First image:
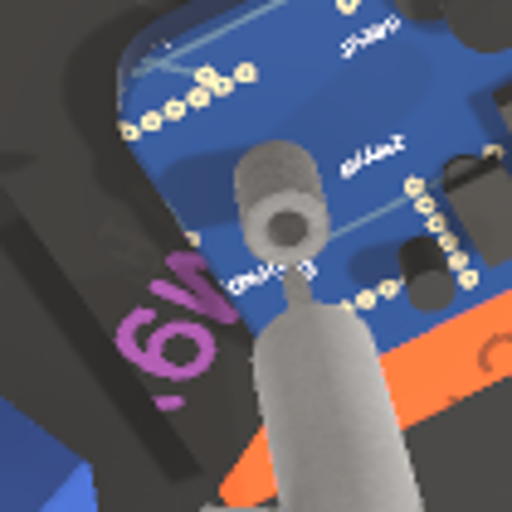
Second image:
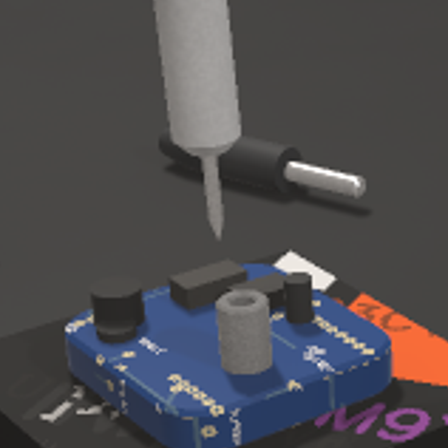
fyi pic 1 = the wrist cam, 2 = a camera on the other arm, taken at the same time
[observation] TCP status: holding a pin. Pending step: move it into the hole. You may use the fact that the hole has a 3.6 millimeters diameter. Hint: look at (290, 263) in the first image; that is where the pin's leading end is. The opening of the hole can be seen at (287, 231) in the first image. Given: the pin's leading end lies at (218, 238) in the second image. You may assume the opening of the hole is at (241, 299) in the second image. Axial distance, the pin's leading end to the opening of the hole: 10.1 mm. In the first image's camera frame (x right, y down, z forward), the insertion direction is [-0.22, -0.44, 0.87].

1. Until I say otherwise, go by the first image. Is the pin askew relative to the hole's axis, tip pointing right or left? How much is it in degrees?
1° left

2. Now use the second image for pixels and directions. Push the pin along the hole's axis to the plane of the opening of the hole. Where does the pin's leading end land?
(224, 303)

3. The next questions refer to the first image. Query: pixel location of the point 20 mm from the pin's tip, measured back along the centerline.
(321, 388)

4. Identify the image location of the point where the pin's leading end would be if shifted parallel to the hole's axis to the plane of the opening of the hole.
(278, 206)

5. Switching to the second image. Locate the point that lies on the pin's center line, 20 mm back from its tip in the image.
(202, 101)

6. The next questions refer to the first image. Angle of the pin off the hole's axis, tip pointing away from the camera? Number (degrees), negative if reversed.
+1

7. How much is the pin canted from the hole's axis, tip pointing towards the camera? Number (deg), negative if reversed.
-1

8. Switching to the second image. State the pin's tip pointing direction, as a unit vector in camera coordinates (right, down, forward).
[0.02, 0.88, 0.48]

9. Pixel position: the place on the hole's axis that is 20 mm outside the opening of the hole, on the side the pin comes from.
(230, 169)

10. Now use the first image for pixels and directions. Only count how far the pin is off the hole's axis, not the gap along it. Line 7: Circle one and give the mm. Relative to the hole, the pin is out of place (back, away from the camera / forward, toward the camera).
Forward, toward the camera, 3 mm

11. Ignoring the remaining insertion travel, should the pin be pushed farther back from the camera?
Yes.

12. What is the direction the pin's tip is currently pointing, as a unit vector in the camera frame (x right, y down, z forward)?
[-0.24, -0.42, 0.88]

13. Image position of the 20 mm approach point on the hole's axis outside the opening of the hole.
(313, 352)
